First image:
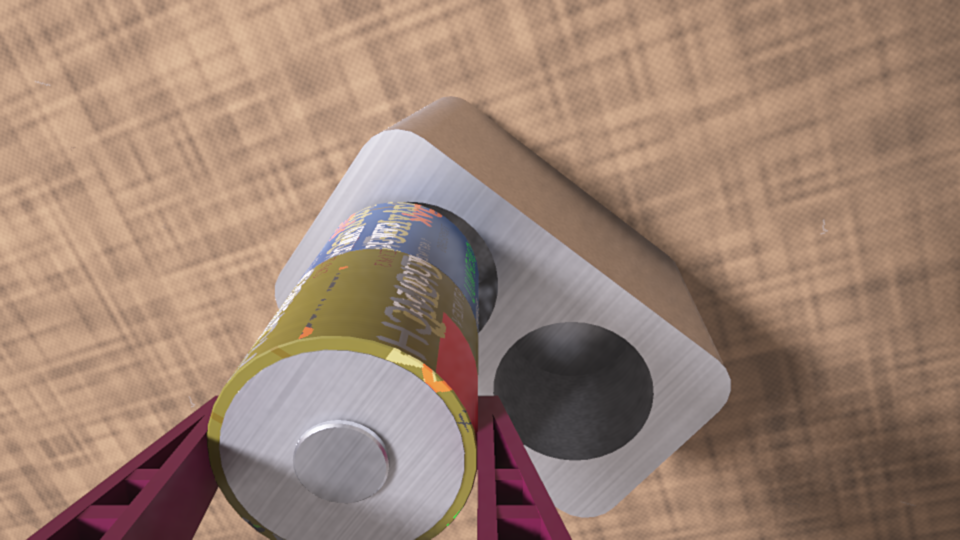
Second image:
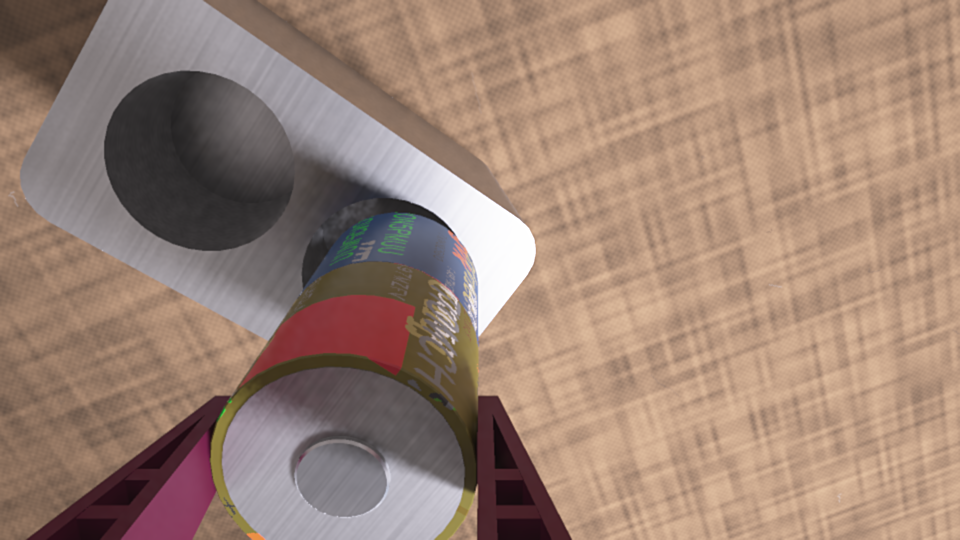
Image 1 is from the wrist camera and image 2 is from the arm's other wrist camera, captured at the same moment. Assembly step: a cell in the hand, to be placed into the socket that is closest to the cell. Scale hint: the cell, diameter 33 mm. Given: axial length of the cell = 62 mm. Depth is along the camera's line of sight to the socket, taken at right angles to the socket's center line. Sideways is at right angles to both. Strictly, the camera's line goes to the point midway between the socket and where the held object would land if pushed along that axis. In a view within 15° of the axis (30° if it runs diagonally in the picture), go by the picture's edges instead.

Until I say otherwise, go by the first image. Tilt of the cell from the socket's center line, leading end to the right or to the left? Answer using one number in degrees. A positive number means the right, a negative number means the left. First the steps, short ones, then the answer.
Leading end at (400, 278)
50 mm back along its center line: (358, 409)
If it were straight, that would be at (315, 408)
The difference has a component of 36.8 px to the right
At about 7.28 px/mm, that's 36.8 / 7.28 = 5.1 mm
Its back end leans asin(5.1 / 50) = 6° that way, so its leading end points to the left
Answer: -6
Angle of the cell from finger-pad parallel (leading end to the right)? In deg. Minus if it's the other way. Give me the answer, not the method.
0
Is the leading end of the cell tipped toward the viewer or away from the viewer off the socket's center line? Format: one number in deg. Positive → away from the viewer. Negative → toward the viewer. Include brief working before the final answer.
If it were straight, the cell would be seen about 25° from end-on
It's seen about 22° from end-on
Its back end leans 25 - 22 = 3° toward the viewer, so its leading end points away from the viewer
Answer: +3
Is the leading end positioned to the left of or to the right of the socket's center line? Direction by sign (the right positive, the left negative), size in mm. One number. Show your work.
Leading end at (400, 278), socket at (416, 281)
Gap along the axis ≈ 1.9 mm
Pushed straight in, it lands at (402, 274)
Its miss has a component of 15.5 px to the left
Scale that way ≈ 4.72 px/mm
Offset = 15.5 / 4.72 = 3.3 mm
Answer: -3.3
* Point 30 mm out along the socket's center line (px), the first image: (379, 346)
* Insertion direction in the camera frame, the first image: [0.12, -0.35, 0.93]
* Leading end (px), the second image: (400, 287)
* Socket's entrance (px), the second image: (386, 278)
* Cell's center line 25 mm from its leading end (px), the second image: (384, 341)
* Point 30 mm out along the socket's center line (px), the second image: (383, 341)
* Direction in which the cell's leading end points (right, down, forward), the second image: [0.00, -0.35, 0.94]
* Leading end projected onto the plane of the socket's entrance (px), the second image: (400, 284)
